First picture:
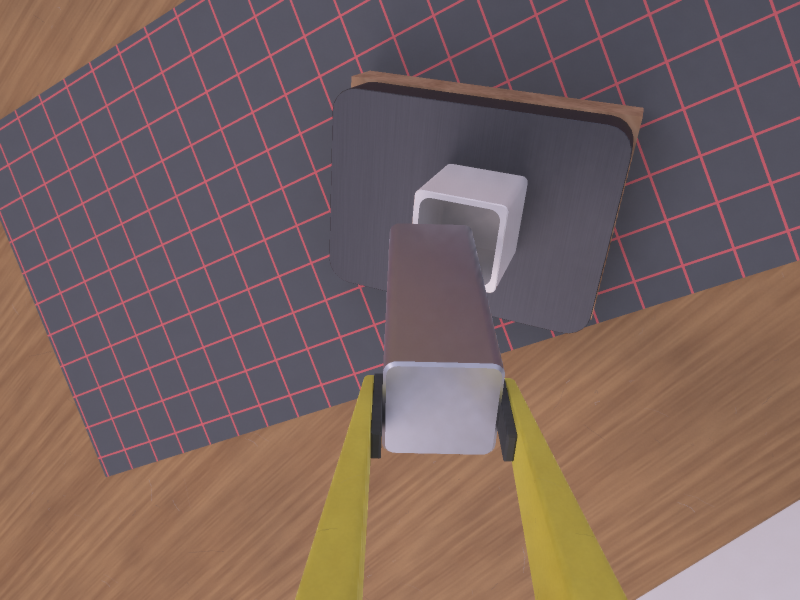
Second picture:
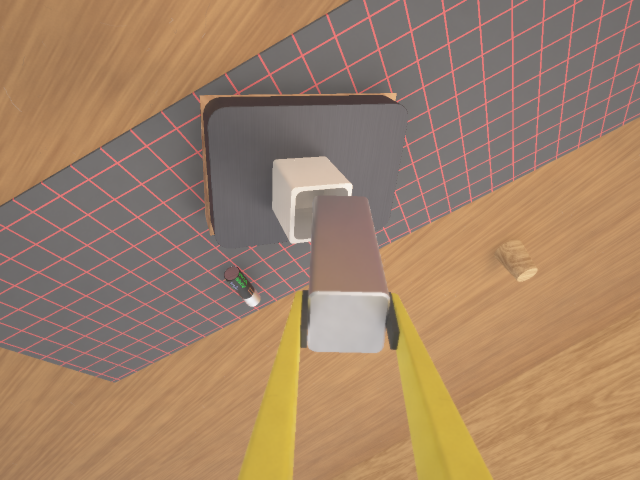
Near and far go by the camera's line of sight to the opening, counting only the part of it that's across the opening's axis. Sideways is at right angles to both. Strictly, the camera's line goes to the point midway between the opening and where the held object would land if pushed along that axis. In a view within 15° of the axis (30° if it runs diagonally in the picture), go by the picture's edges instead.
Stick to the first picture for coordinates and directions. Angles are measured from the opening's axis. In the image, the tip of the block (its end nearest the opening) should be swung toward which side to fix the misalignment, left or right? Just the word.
right

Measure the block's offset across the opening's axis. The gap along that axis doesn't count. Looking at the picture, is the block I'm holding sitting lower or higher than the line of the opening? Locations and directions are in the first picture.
lower

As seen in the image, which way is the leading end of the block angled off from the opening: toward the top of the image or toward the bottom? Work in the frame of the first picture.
top

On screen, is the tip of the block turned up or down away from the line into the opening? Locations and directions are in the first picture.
up

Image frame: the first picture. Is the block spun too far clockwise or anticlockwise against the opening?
anticlockwise

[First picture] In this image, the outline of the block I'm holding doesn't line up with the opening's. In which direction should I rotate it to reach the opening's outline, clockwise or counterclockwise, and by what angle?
Clockwise, 2°.

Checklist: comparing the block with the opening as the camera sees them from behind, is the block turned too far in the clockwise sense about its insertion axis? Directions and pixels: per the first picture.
No

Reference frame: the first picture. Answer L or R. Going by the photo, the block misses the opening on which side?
L

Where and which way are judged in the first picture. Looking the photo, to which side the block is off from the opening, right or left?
Left

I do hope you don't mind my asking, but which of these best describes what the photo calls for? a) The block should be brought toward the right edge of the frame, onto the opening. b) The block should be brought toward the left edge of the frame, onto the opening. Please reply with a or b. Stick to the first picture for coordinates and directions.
a
